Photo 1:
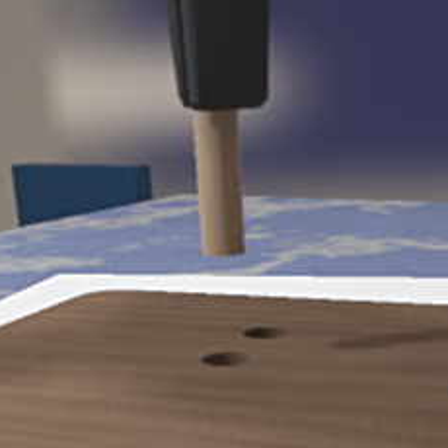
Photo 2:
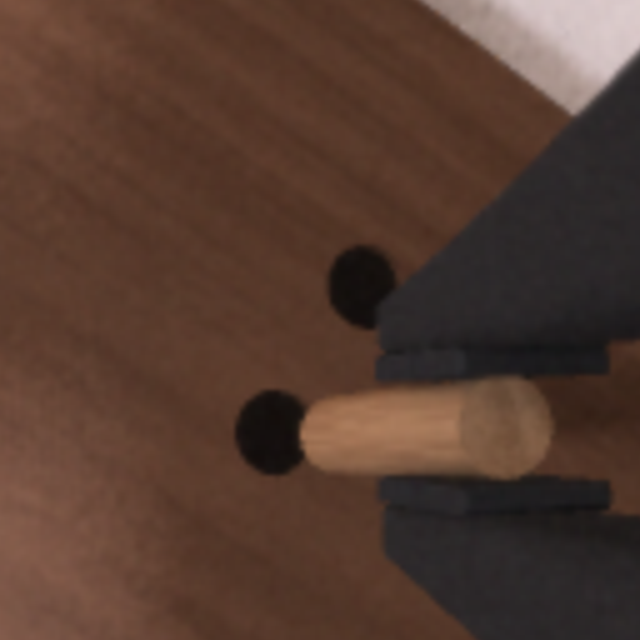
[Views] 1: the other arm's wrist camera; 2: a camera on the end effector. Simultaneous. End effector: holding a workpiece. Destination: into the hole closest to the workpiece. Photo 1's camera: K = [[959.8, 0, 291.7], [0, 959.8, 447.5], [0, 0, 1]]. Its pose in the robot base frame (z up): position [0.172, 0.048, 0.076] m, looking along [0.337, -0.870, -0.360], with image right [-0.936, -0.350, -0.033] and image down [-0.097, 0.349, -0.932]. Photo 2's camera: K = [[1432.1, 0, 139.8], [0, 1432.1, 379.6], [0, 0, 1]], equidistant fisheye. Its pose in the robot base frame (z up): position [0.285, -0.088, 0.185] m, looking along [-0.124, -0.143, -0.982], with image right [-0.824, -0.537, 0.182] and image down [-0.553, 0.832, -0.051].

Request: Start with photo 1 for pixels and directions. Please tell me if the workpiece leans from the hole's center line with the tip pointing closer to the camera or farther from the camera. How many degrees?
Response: 0 degrees

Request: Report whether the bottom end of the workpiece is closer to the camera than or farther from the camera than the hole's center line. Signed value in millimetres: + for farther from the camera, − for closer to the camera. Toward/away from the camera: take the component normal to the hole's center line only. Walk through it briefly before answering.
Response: Photo 1: tip at [223, 252], hole at [226, 358]
Photo 2: tip at [337, 434], hole at [277, 432]
Let g be the gap along the axis, d the offset away from photo 1's camera, and s the offset to the right in photo 1
s ≈ 0.6 mm
In photo 1 it looks 19.5 mm out along the axis: 0.96 g + 0.27 d = 19.5
In photo 2 it looks 0.6 mm across the axis (down is positive): -0.98 d + 0.2 s = 0.6
Solving: g = 20.5 mm, d = -0.5 mm
Answer: -0.5
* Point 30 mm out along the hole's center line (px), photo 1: [217, 199]
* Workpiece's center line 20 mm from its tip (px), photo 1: [217, 139]
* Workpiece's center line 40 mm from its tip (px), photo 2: [502, 426]
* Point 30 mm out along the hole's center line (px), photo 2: [363, 427]
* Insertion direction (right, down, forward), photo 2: [-0.18, 0.05, 0.98]
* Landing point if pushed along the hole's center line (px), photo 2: [282, 437]
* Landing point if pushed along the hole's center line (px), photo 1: [230, 359]
